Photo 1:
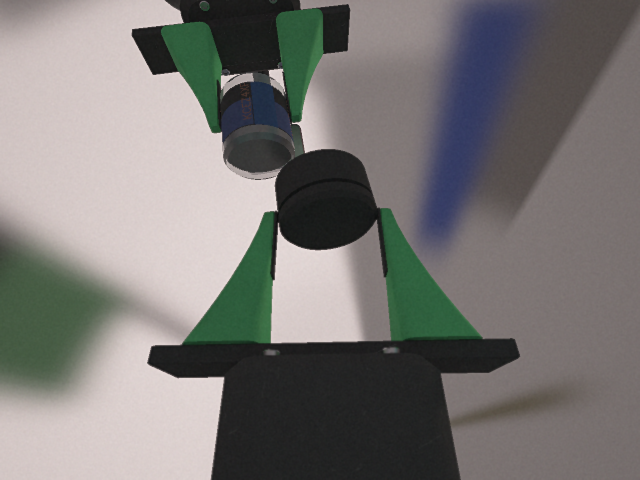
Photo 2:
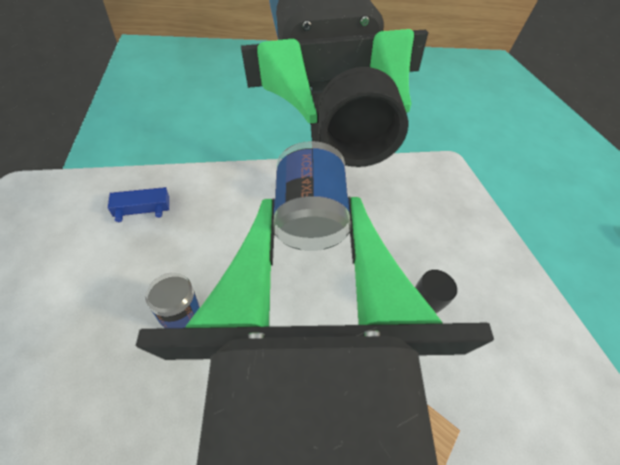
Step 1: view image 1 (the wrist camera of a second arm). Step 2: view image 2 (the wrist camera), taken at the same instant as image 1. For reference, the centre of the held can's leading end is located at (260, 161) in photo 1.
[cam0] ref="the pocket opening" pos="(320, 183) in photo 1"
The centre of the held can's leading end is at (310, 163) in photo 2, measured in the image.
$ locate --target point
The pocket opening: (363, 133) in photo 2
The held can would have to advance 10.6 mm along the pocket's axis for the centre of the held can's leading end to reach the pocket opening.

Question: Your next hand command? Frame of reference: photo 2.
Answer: Swing the held can's tail end 7° toward the viewer, pivoting on its leading end. Shift the held can 26.3 mm to the right and 5.1 mm toward the viewer. Then push it straight in.
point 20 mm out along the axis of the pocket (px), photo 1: (314, 152)
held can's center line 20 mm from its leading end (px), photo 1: (256, 127)
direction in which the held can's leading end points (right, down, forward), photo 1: [0.16, 0.89, -0.42]
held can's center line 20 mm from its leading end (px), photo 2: (311, 197)
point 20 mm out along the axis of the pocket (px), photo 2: (368, 161)
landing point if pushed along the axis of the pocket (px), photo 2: (310, 149)
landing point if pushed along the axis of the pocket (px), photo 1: (261, 178)
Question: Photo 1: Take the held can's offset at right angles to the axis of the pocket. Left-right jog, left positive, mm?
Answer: -25.4 mm
